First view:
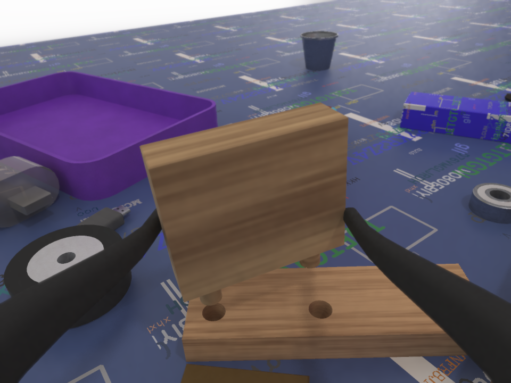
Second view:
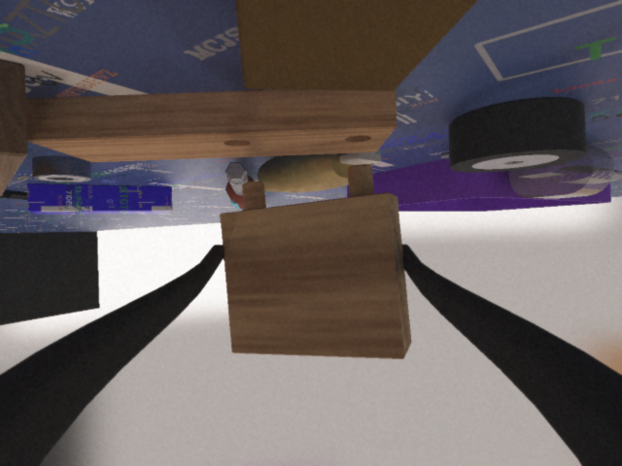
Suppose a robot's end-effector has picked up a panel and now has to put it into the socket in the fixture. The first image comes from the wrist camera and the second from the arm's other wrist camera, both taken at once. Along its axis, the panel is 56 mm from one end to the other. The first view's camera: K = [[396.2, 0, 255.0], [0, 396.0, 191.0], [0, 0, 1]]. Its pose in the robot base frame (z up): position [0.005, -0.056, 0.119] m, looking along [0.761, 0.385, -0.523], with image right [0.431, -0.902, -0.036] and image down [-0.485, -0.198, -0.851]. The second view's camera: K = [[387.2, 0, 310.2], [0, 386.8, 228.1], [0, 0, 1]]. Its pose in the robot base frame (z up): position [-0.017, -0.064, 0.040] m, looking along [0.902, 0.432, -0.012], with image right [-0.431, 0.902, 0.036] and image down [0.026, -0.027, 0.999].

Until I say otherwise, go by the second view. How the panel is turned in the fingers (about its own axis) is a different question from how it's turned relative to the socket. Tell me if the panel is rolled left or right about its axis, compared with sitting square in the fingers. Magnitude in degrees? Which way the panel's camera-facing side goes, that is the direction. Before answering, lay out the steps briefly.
Across its leading end, its midline runs from (243, 184) to (370, 164)
Square in the fingers, that would run from (234, 181) to (371, 168)
So it's rolled about 22° left
Final answer: Left, 22°
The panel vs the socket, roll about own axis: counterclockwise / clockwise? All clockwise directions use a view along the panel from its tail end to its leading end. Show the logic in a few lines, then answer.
Across its leading end, its midline runs from (243, 184) to (370, 164)
Matched to the socket, that would run from (234, 181) to (371, 168)
So it's rolled about 22° counterclockwise
Final answer: Counterclockwise
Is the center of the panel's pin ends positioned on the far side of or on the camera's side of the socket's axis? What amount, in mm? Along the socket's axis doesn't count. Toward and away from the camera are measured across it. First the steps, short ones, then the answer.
The second view: leading end at (303, 175), socket at (297, 141)
The first view: leading end at (262, 279), socket at (267, 310)
Let g be the gap along the axis, d the offset away from the second view's camera, and s the offset to the right in the second view
s ≈ 1.4 mm
In the second view it looks 10.6 mm out along the axis: 0.97 g + 0.23 d = 10.6
In the first view it looks 10.2 mm out along the axis: 0.66 g + 0.75 d + 0.01 s = 10.2
Solving: g = 9.7 mm, d = 5.0 mm
Final answer: Far side, 5.0 mm
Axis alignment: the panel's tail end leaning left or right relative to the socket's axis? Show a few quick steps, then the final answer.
Leading end at (303, 175)
50 mm back along its center line: (317, 331)
If it were straight, that would be at (308, 331)
The difference has a component of 8.9 px right
At about 3.15 px/mm, that's 8.9 / 3.15 = 2.8 mm
Its tail end leans asin(2.8 / 50) = 3° that way, so its leading end points left
Final answer: Right
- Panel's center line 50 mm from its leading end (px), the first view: (247, 149)
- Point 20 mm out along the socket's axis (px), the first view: (265, 267)
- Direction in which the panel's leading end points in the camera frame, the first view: [0.09, 0.85, 0.52]
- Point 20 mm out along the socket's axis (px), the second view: (299, 206)
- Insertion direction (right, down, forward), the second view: [-0.04, -1.00, 0.01]
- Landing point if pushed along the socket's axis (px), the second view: (302, 144)
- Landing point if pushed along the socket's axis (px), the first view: (263, 299)
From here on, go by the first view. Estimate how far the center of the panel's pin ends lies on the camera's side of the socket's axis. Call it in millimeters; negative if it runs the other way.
-5.1
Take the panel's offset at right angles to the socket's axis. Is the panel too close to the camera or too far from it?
Too far
